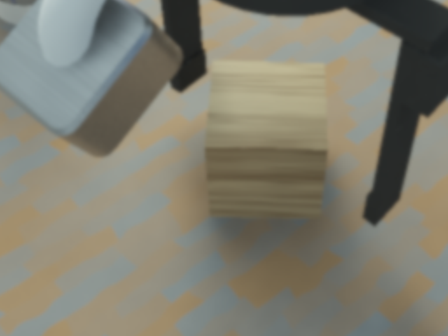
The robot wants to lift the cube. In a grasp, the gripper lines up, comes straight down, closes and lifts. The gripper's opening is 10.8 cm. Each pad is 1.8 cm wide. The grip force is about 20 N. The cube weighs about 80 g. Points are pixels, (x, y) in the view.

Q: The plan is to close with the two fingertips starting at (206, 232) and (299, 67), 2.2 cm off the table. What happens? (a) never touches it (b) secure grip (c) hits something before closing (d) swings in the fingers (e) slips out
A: b
